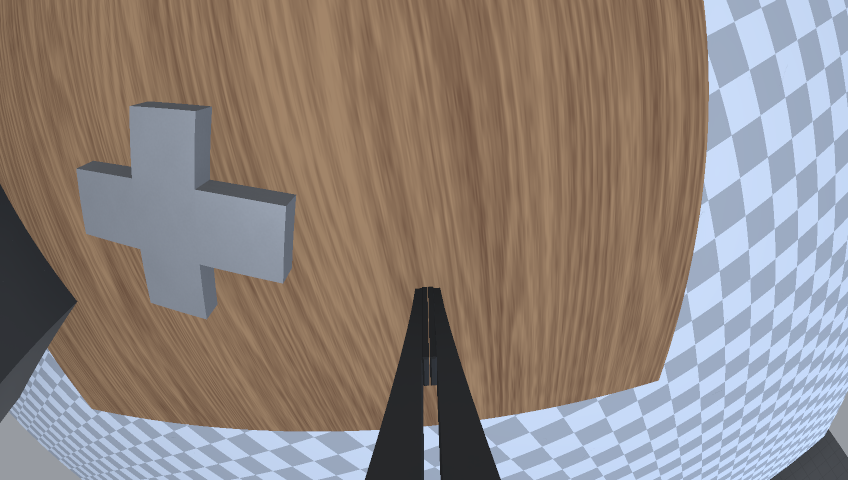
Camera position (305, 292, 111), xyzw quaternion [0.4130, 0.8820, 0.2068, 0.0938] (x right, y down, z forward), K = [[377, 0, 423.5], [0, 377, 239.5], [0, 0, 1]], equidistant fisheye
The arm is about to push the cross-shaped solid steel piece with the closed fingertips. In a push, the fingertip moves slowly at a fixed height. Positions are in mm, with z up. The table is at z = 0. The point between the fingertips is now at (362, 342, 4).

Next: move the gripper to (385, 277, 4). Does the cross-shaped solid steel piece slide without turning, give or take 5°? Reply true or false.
true

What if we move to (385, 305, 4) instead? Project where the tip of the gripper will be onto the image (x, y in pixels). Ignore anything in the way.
(303, 283)

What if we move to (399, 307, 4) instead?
(289, 311)

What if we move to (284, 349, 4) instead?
(607, 147)
